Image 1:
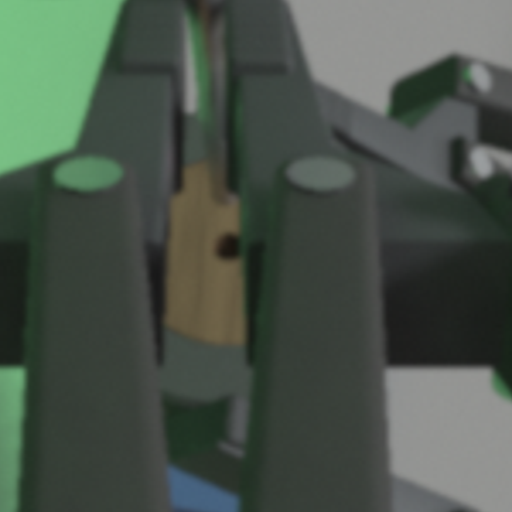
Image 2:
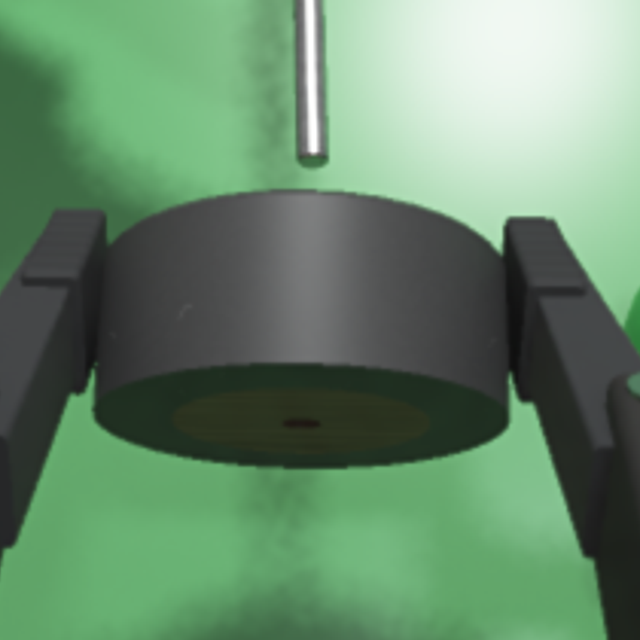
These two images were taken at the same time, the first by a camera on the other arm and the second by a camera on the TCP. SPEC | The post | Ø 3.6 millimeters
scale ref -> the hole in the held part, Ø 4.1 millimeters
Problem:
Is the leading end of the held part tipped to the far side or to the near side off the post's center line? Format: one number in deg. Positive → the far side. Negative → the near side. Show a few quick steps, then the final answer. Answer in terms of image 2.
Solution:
Leading end at [304, 269]
10 mm back along its center line: [302, 360]
If it were straight, that would be at [306, 360]
The difference has a component of 0.3 px to the far side
At about 3.0 px/mm, that's 0.3 / 3.0 = 0.1 mm
Its rear end leans asin(0.1 / 10) = 1° that way, so its leading end points to the near side
Answer: -1

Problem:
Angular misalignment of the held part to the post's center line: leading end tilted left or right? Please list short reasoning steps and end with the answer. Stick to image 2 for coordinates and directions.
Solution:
Leading end at [304, 269]
10 mm back along its center line: [302, 360]
If it were straight, that would be at [306, 360]
The difference has a component of 3.7 px left
At about 9.77 px/mm, that's 3.7 / 9.77 = 0.4 mm
Its rear end leans asin(0.4 / 10) = 2° that way, so its leading end points right
Answer: Right
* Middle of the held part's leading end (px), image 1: [228, 247]
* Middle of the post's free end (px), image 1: [225, 193]
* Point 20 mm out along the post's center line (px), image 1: [233, 263]
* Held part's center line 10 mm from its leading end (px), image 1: [231, 282]
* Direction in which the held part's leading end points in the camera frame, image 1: [-0.05, -0.55, -0.83]
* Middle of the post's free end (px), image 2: [313, 162]
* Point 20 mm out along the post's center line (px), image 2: [317, 337]
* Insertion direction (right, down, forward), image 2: [-0.02, -0.94, 0.35]
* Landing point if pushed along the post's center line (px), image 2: [301, 163]
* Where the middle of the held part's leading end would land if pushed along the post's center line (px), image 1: [223, 202]
